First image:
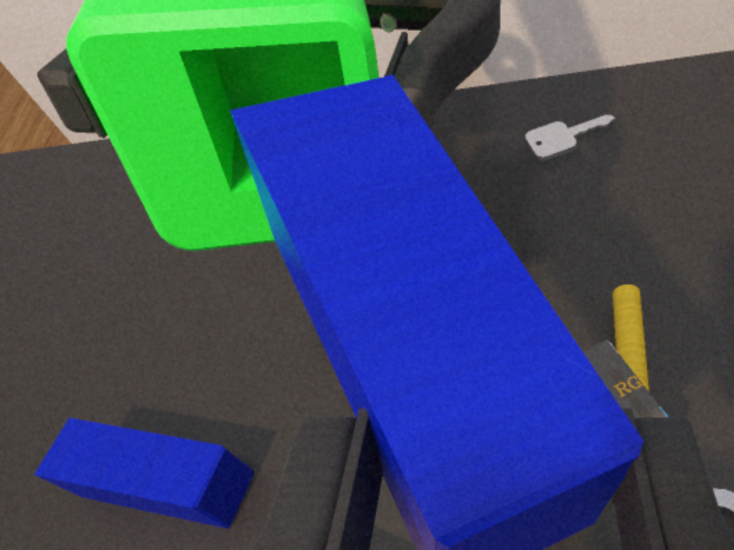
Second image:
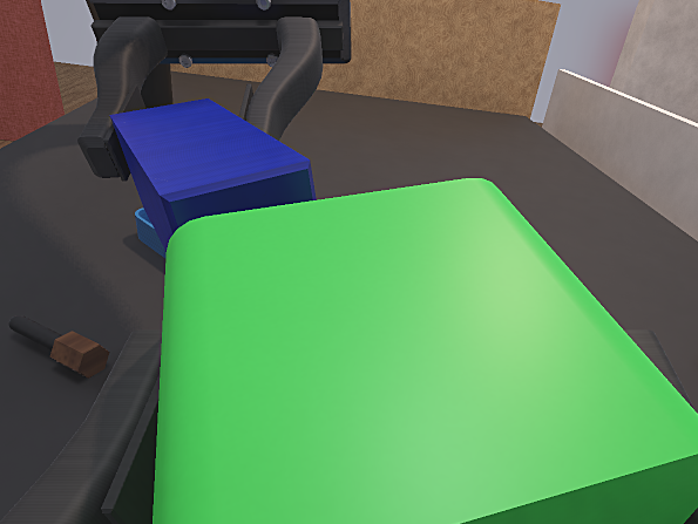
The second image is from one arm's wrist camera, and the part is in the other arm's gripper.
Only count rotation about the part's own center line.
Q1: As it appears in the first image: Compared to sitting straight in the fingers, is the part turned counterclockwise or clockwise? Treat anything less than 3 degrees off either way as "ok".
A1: Clockwise
